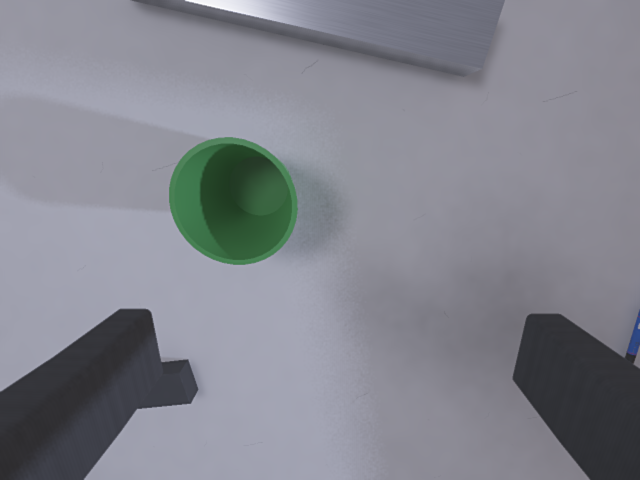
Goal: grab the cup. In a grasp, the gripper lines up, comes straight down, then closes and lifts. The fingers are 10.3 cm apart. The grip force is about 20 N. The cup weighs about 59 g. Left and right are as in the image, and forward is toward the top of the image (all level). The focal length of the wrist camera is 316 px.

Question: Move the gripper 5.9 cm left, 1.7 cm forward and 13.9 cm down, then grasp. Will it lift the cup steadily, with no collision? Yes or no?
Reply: Yes

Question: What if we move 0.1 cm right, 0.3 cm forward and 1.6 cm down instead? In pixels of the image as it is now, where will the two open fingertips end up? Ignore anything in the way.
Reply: (183, 305) and (494, 308)

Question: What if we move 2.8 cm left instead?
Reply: (64, 341) and (418, 347)
